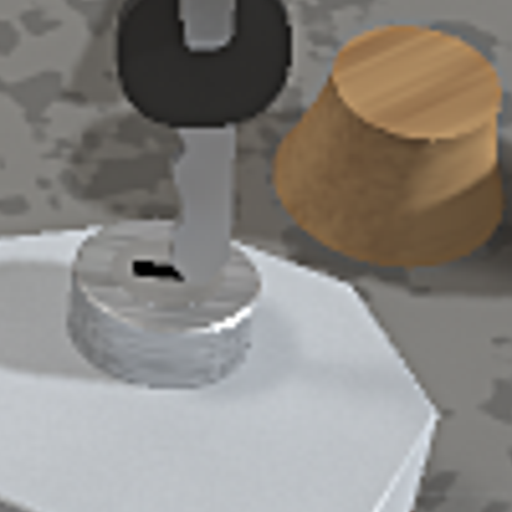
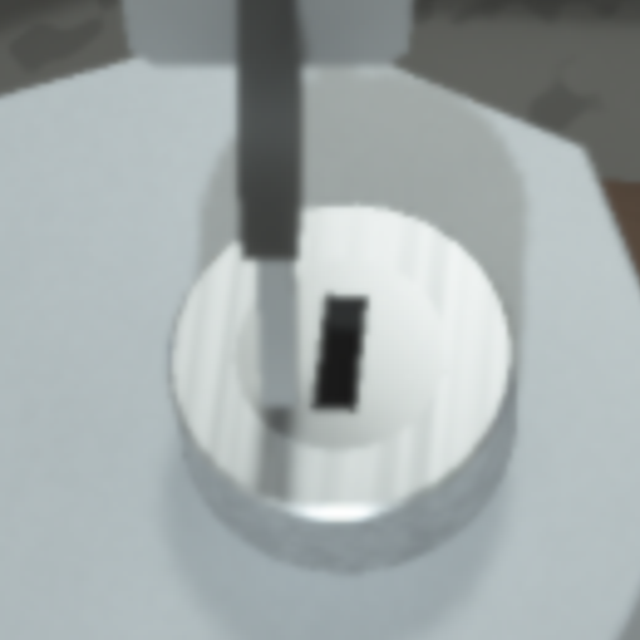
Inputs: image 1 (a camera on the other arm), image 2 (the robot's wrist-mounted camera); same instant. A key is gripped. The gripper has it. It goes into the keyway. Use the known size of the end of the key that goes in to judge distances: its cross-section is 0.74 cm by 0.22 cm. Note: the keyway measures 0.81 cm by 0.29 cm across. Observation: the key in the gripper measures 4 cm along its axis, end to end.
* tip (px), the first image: (196, 277)
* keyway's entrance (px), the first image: (167, 272)
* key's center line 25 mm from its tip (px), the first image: (201, 90)
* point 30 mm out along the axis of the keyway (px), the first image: (202, 56)
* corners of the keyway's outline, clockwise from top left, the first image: (133, 260), (202, 269), (201, 283), (132, 274)
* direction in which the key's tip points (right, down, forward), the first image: [0.09, 0.84, 0.54]
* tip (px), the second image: (280, 380)
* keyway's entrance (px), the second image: (340, 352)
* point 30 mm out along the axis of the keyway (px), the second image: (309, 105)
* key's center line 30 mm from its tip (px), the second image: (271, 82)
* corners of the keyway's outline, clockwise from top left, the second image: (324, 293), (369, 296), (357, 413), (310, 409)
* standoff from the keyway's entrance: 2.2 mm
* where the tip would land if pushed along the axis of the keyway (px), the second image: (282, 396)
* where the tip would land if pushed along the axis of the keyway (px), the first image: (194, 292)

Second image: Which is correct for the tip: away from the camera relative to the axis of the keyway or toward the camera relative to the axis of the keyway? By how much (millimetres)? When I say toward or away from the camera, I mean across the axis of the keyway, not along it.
toward, 2.4 mm

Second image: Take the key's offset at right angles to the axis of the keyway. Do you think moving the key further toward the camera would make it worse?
Yes

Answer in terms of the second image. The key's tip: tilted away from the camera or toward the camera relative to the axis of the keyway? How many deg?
toward, 6°

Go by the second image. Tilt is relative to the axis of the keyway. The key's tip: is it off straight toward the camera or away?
Toward, by 6°.

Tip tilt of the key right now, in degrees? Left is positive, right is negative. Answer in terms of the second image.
+4°
